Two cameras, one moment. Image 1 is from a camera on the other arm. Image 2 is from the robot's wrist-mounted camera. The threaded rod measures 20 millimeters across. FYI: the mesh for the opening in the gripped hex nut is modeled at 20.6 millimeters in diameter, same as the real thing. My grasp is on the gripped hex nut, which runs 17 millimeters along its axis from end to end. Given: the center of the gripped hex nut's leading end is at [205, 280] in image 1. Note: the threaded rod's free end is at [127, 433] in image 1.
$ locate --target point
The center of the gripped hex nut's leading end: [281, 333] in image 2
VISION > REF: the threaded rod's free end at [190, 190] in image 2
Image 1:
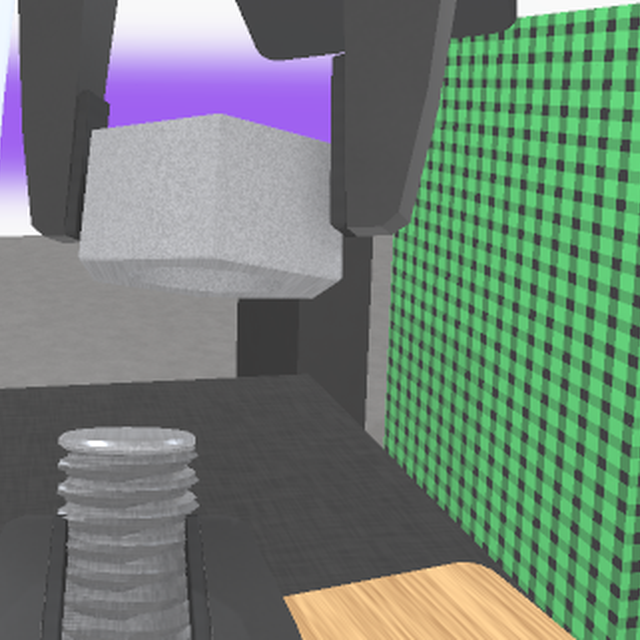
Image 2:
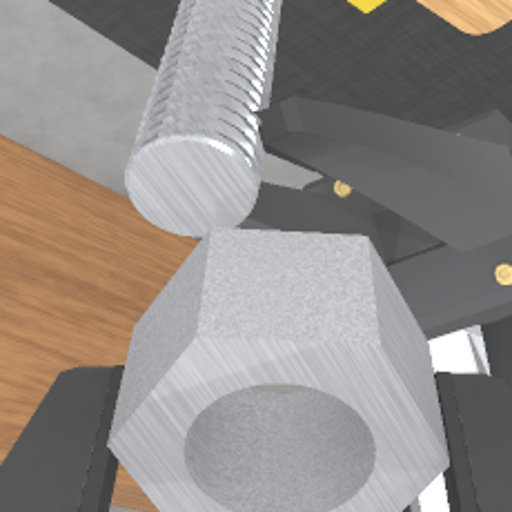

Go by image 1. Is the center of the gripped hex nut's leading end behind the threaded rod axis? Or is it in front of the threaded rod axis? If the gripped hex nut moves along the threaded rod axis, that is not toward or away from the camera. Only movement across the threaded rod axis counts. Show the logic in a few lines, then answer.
Image 1: leading end at [205, 280], threaded rod at [127, 433]
Image 2: leading end at [281, 333], threaded rod at [190, 190]
Let g be the gap along the axis, d the offset away from image 1's camera, and s the offset to the right in image 1
s ≈ 10.9 mm
In image 1 it looks 19.2 mm out along the axis: 0.99 g + 0.11 d - 0.01 s = 19.2
In image 2 it looks 15.0 mm across the axis (right is positive): -0.64 d + 0.77 s = 15.0
Solving: g = 20.7 mm, d = -10.3 mm
Answer: in front
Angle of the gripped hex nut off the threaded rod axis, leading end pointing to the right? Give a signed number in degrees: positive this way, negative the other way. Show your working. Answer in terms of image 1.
Leading end at [205, 280]
10 mm back along its center line: [209, 208]
If it were straight, that would be at [203, 206]
The difference has a component of 6.1 px to the right
At about 7.34 px/mm, that's 6.1 / 7.34 = 0.8 mm
Its back end leans asin(0.8 / 10) = 5° that way, so its leading end points to the left
Answer: -5
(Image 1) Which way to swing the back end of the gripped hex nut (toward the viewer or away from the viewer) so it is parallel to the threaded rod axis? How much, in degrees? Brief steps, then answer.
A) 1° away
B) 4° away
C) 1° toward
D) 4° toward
If it were straight, the gripped hex nut would be seen about 94° from end-on
It's seen about 98° from end-on
Its back end leans 98 - 94 = 4° away from the viewer, so its leading end points toward the viewer
Answer: D
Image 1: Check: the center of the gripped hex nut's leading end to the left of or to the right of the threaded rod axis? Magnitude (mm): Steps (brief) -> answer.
Leading end at [205, 280], threaded rod at [127, 433]
Gap along the axis ≈ 20.5 mm
Pushed straight on, it lands at [208, 443]
Its miss has a component of 81.1 px to the right
Scale that way ≈ 7.47 px/mm
Offset = 81.1 / 7.47 = 10.9 mm
Answer: right, 10.9 mm
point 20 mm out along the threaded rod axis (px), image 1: [127, 290]
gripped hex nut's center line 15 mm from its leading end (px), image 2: [279, 438]
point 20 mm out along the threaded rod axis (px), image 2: [166, 300]
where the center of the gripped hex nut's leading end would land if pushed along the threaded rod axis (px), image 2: [289, 216]
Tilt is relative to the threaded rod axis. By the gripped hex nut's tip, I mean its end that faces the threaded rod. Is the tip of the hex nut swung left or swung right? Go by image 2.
It's swung left.
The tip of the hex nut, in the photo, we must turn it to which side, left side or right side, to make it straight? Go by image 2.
right
